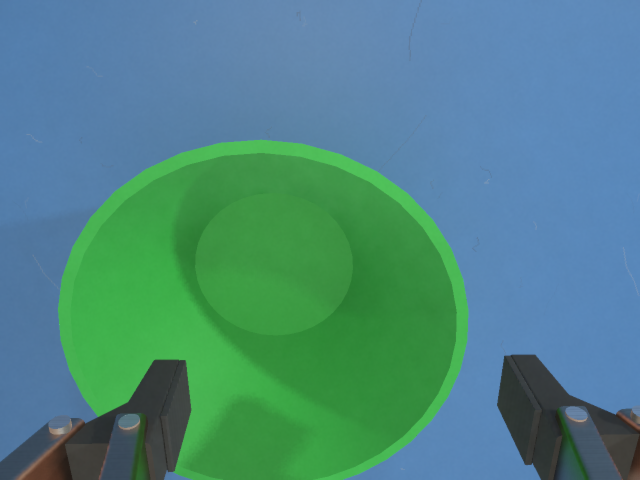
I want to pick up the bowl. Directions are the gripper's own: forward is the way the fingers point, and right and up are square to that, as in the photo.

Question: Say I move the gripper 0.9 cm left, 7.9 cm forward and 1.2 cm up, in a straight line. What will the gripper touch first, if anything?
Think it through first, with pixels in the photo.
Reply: Path of the gripper's tip: (345, 382) to (310, 232)
Height above the table: 7.3 cm to -0.6 cm
After 5.2 cm, a finger hits the bowl at (96, 285).
Answer: The bowl

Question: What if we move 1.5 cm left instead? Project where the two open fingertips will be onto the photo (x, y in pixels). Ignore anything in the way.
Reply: (133, 386) and (446, 381)

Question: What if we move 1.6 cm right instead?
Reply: (249, 384) and (558, 379)

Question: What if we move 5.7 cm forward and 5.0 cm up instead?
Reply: (207, 151) and (464, 149)
